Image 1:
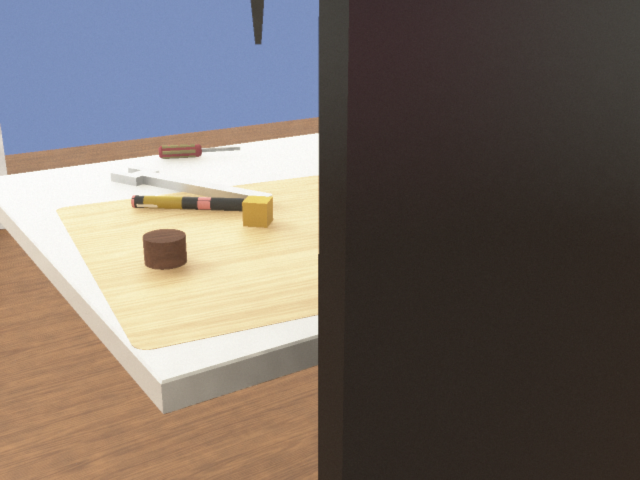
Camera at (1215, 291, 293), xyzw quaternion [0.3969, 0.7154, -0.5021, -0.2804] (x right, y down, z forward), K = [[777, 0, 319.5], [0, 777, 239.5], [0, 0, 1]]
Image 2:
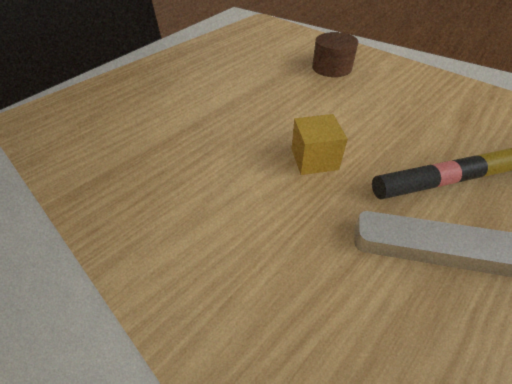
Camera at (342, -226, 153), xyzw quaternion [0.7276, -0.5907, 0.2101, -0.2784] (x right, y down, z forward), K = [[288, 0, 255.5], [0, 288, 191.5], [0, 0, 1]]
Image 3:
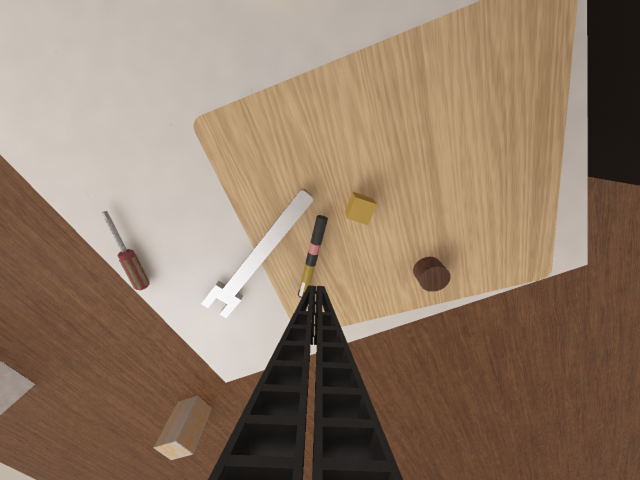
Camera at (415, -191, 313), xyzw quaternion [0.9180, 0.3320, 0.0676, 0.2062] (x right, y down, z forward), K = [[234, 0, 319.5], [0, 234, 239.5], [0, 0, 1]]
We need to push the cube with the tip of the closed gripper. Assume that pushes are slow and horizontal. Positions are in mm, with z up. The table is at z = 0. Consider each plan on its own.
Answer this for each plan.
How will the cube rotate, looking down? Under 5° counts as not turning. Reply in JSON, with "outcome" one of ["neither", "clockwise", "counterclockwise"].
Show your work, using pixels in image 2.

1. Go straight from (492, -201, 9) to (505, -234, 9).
Center of mass: (317, 144)
Path: (271, 163) to (318, 157)
Looking along the push, its line passes 7 mm right of the center of mass.
Pushing on the right turns it counterclockwise.
Answer: {"outcome": "counterclockwise"}

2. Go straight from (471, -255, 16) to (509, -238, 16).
Center of mass: (317, 144)
Path: (350, 189) to (326, 146)
Looking along the push, its line passes 5 mm right of the center of mass.
Pushing on the right turns it counterclockwise.
Answer: {"outcome": "counterclockwise"}

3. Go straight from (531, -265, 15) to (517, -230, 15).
Center of mass: (317, 144)
Path: (364, 134) to (315, 140)
Looking along the push, its line passes 5 mm right of the center of mass.
Pushing on the right turns it counterclockwise.
Answer: {"outcome": "counterclockwise"}

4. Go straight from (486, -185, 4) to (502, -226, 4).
Center of mass: (317, 144)
Path: (248, 170) to (307, 162)
Looking along the push, its line passes 7 mm right of the center of mass.
Pushing on the right turns it counterclockwise.
Answer: {"outcome": "counterclockwise"}

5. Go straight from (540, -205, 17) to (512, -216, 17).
Center of mass: (317, 144)
Path: (287, 115) to (296, 139)
Looking along the push, its line passes 14 mm right of the center of mass.
Pushing on the right turns it counterclockwise.
Answer: {"outcome": "counterclockwise"}
